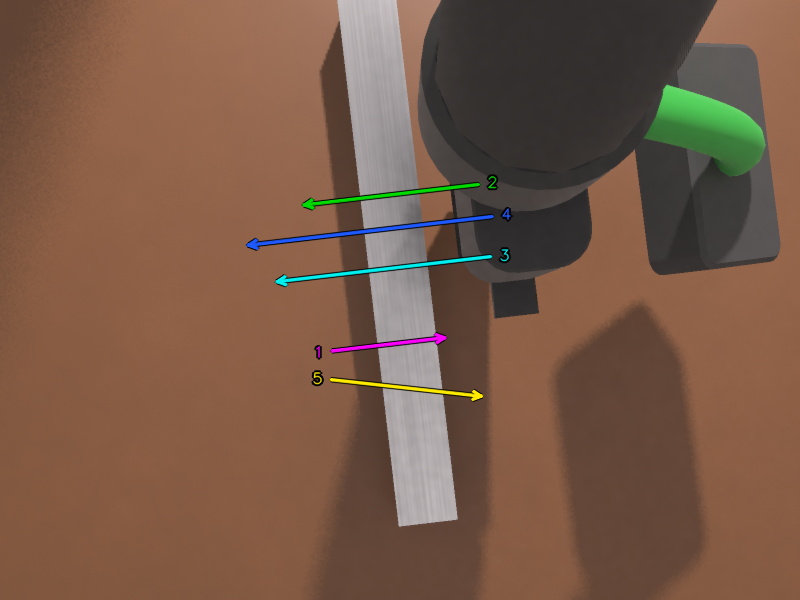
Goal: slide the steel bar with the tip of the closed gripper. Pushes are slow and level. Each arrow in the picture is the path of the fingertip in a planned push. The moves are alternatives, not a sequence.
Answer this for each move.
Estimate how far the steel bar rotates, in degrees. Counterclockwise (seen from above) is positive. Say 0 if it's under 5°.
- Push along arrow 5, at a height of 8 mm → 25
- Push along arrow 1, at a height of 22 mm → 19
